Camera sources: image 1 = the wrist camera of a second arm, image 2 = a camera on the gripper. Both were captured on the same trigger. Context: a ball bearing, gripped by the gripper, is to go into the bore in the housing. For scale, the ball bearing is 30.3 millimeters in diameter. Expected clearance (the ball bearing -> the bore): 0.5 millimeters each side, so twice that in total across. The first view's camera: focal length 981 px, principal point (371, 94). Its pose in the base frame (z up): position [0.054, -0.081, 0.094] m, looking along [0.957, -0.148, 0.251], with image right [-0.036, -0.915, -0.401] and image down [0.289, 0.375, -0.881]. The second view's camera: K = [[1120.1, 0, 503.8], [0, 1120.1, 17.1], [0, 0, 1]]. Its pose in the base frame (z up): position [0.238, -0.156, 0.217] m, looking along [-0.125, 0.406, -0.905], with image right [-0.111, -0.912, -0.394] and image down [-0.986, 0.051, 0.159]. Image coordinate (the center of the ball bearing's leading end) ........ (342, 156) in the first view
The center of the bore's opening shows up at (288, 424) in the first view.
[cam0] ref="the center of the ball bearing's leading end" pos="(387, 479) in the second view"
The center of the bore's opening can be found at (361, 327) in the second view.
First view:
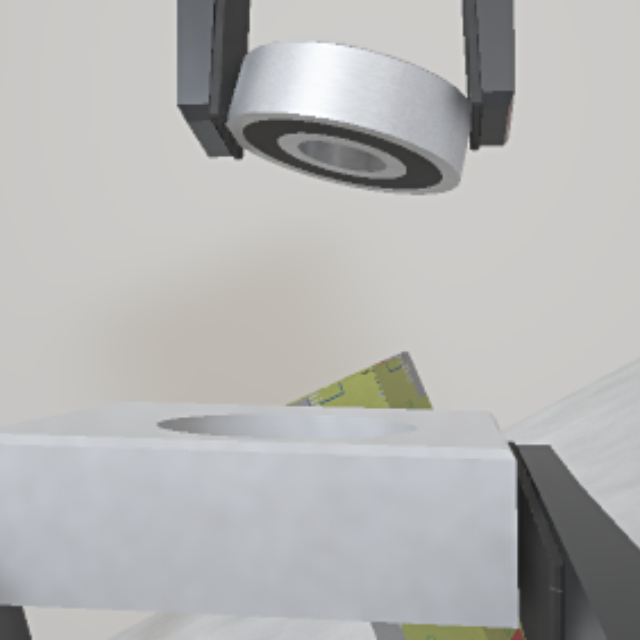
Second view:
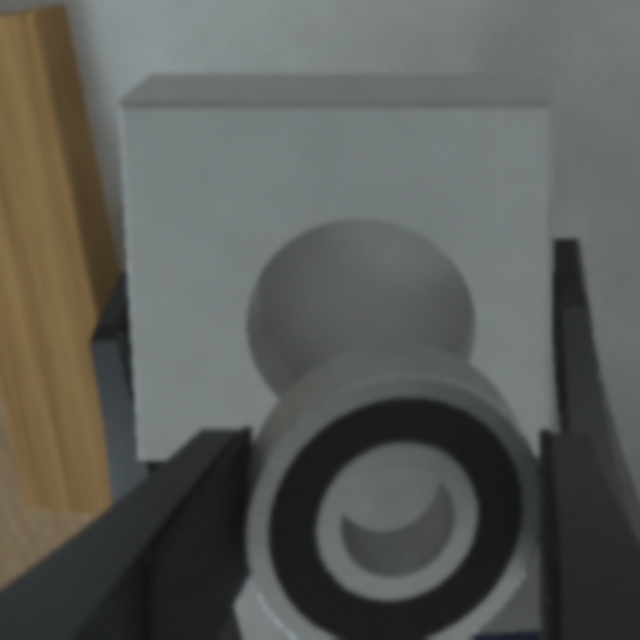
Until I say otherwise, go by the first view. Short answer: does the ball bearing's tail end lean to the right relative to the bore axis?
yes
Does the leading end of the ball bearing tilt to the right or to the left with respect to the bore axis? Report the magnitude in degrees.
11.8° left
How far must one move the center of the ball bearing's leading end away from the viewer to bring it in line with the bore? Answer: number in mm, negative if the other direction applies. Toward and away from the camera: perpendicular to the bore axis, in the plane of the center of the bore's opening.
+3
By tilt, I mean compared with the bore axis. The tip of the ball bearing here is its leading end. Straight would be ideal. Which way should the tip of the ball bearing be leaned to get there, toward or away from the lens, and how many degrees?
Away from the lens, 4.8°
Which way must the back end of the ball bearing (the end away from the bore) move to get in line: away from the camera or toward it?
Toward it
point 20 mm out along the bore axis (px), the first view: (294, 257)
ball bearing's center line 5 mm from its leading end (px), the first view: (351, 120)
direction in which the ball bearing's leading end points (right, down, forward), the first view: [-0.22, 0.92, -0.32]
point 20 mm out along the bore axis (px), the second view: (345, 402)
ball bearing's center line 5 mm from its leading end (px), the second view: (393, 502)
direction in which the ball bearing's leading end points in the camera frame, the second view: [-0.22, -0.07, 0.97]
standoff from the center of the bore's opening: 32 mm
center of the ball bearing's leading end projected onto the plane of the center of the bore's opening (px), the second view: (405, 341)
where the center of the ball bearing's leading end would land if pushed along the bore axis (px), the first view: (334, 427)
